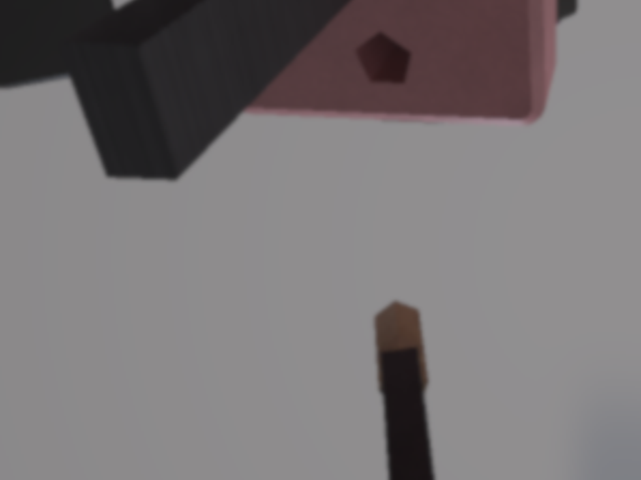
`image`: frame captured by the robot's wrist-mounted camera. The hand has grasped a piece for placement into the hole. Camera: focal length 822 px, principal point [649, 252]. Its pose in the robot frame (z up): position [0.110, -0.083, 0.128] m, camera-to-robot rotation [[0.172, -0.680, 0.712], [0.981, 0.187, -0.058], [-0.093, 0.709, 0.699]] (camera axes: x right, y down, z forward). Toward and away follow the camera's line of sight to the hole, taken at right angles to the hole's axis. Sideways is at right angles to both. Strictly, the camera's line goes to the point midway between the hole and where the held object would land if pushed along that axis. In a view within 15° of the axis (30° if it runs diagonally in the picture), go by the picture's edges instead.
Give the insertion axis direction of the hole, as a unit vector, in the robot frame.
[0.97, -0.15, 0.18]

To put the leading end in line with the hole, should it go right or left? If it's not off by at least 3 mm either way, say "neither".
left

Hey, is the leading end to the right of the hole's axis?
yes

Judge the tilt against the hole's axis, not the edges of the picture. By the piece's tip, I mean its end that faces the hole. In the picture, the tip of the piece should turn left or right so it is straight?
right

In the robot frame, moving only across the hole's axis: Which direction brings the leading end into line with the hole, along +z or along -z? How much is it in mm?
-z, 34 mm

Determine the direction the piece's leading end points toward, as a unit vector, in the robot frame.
[0.88, -0.44, 0.18]

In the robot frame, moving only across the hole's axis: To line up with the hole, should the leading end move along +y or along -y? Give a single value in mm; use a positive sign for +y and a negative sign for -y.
-2

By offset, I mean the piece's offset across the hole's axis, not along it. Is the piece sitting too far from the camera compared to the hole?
Yes

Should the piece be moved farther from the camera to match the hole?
No

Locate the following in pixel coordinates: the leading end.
[397, 317]

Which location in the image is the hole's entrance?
[384, 60]

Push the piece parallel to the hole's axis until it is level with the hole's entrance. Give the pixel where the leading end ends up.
[412, 278]

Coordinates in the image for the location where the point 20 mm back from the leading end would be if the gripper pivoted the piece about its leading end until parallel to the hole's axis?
[356, 419]
